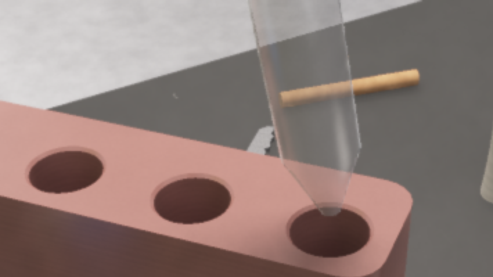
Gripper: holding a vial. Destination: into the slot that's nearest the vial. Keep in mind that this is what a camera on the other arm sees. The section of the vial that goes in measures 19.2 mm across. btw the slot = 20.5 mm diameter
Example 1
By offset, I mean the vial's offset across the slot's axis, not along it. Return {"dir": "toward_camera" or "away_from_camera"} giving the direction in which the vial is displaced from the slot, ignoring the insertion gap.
{"dir": "away_from_camera"}
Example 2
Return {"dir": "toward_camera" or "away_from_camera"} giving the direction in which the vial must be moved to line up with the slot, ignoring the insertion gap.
{"dir": "toward_camera"}
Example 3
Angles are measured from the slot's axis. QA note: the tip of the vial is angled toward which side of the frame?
Right
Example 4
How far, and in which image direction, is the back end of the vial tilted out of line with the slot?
9° to the left
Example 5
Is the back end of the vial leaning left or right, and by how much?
Left, 9°
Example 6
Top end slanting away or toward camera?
away
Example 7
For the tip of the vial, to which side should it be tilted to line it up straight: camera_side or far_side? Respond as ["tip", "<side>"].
["tip", "far_side"]
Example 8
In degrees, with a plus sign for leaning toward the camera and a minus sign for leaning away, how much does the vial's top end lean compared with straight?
-2°
